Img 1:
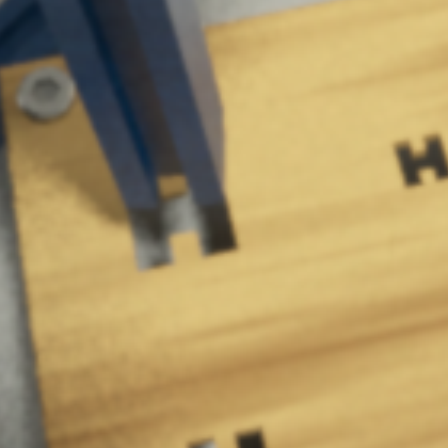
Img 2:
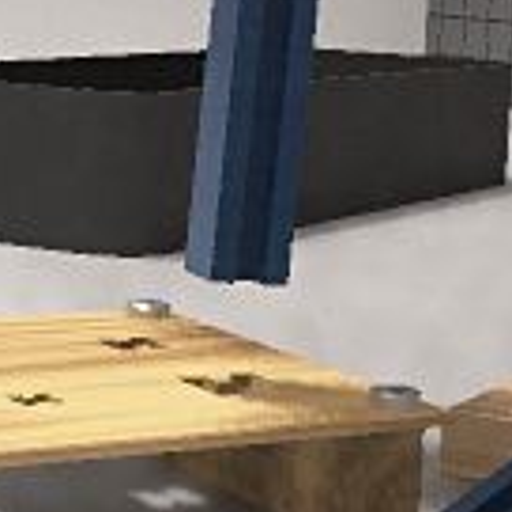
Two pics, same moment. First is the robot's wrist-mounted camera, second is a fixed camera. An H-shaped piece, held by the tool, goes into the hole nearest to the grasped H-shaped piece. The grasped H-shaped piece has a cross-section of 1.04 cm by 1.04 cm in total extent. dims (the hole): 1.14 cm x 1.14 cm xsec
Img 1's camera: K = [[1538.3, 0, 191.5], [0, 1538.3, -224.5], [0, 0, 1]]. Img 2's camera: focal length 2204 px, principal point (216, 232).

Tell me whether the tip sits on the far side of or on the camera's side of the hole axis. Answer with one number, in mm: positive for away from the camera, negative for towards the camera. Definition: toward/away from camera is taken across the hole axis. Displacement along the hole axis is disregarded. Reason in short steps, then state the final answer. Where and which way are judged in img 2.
Img 2: tip at (235, 278), hole at (235, 384)
Img 1: tip at (176, 158), hole at (178, 212)
Let g be the gap along the axis, d the offset away from img 2's camera, and s the offset to the right in img 2
s ≈ -0.6 mm
In img 2 it looks 13.4 mm out along the axis: 0.98 g + 0.2 d = 13.4
In img 1 it looks 5.4 mm out along the axis: 0.4 g - 0.8 d + 0.45 s = 5.4
Solving: g = 13.7 mm, d = -0.2 mm
=> -0.2
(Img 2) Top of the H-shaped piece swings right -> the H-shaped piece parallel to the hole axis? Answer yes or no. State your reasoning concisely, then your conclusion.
Tip at (235, 278)
30 mm back along its center line: (260, 42)
If it were straight, that would be at (245, 41)
The difference has a component of 14.9 px right
At about 7.93 px/mm, that's 14.9 / 7.93 = 1.9 mm
Its top leans asin(1.9 / 30) = 4° that way, so its tip points left
=> no
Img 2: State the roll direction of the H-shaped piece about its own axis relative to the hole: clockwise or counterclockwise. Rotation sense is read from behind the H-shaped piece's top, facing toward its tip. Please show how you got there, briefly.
Across its tip, its midline runs from (196, 276) to (273, 280)
Matched to the hole, that would run from (200, 277) to (270, 279)
So it's rolled about 11° clockwise
=> clockwise
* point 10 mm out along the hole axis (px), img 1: (172, 174)
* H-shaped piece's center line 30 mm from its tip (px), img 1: (129, 18)
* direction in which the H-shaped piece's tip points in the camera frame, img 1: [0.13, 0.62, 0.78]
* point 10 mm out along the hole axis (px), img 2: (239, 307)
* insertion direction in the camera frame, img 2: [-0.04, 0.99, 0.13]
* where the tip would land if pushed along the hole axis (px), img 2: (230, 384)
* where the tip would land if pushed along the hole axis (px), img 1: (184, 212)
